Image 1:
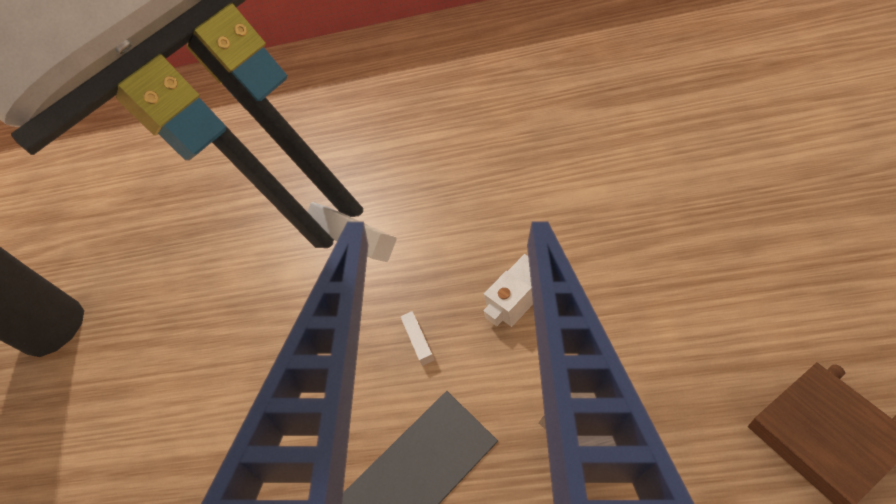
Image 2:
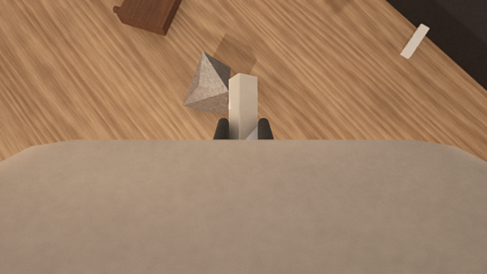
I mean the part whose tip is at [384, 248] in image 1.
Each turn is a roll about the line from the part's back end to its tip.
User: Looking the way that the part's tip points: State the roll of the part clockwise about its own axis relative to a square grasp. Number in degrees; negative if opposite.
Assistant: 31

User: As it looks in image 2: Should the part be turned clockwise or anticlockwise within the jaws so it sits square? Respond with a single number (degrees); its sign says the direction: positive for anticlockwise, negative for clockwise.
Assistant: 31

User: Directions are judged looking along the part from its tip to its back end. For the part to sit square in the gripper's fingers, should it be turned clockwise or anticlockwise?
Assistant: Clockwise
